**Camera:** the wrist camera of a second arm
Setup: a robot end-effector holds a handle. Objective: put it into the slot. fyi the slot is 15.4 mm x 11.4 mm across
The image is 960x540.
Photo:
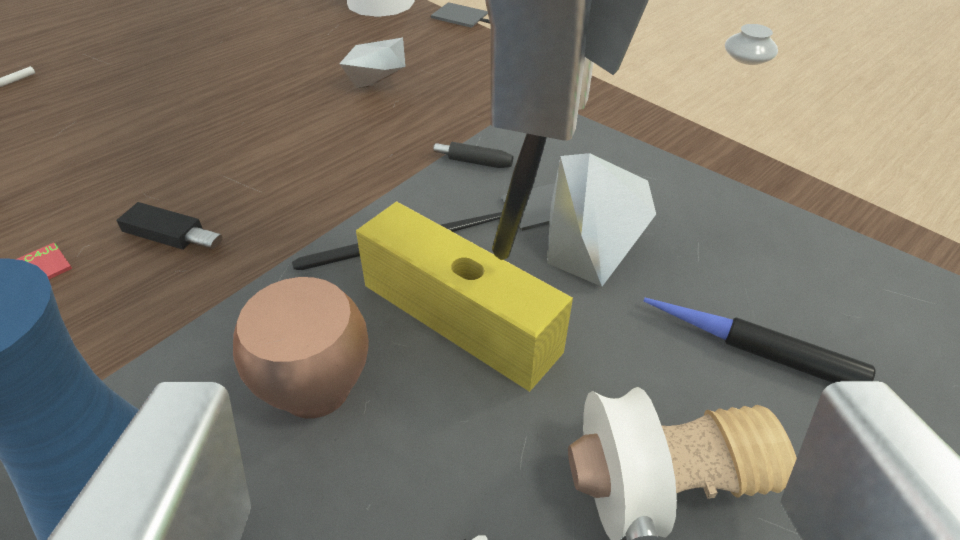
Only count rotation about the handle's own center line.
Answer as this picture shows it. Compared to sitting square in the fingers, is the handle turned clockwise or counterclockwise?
clockwise

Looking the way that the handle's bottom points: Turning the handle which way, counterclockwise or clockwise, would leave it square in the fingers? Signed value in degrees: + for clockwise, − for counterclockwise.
-16.3

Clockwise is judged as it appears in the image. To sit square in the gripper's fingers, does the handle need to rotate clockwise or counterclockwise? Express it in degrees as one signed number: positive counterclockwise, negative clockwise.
+16.3

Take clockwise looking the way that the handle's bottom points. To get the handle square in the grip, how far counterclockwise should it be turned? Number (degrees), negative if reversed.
+16.3
